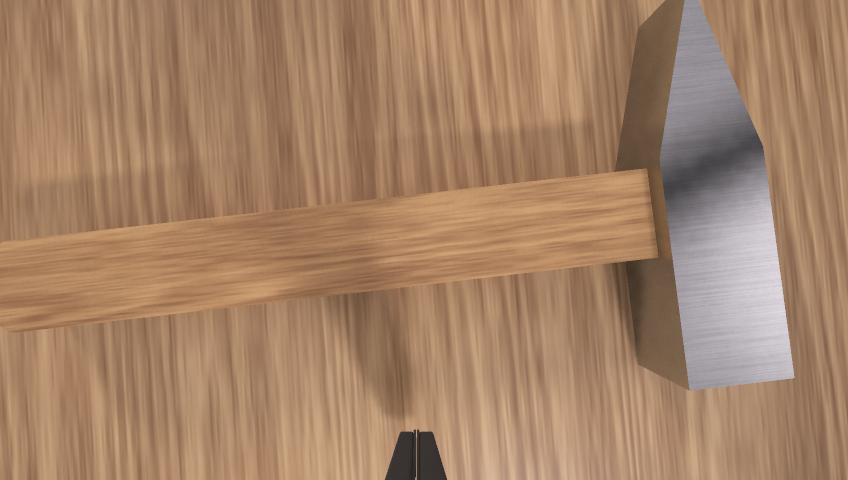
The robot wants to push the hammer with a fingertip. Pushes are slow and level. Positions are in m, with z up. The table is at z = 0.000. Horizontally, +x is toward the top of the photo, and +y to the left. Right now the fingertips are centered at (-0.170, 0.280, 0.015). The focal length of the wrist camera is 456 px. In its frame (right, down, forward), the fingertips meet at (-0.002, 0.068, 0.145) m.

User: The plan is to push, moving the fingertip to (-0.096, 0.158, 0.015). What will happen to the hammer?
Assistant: It slides, and turns counterclockwise by about 45° (seen from above).
